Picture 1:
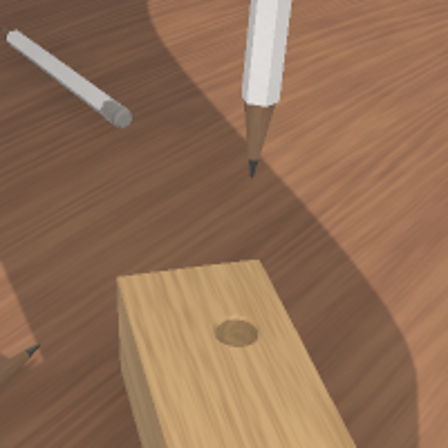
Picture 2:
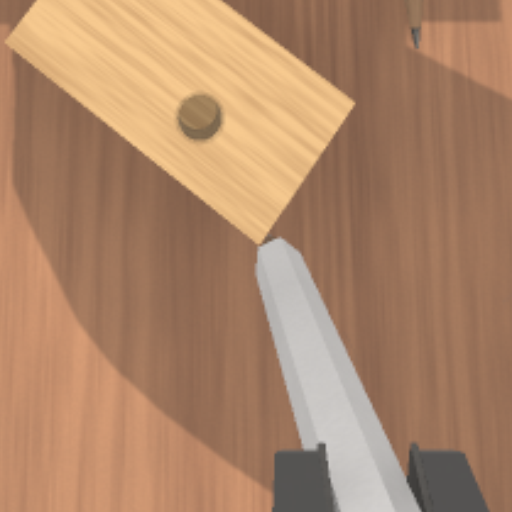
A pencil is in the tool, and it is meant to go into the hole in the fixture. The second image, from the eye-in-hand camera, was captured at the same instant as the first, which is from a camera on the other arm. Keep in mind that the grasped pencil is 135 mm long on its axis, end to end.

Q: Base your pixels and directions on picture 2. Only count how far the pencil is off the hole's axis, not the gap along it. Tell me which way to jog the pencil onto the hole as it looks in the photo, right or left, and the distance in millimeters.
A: Left, 11.8 millimeters
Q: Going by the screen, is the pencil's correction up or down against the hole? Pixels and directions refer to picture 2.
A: The correction is up on the screen.
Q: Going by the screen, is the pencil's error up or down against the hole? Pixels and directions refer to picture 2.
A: The error is down on the screen.
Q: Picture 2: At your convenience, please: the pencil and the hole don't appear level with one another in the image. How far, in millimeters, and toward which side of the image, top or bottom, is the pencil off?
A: Toward the bottom, 18.4 mm
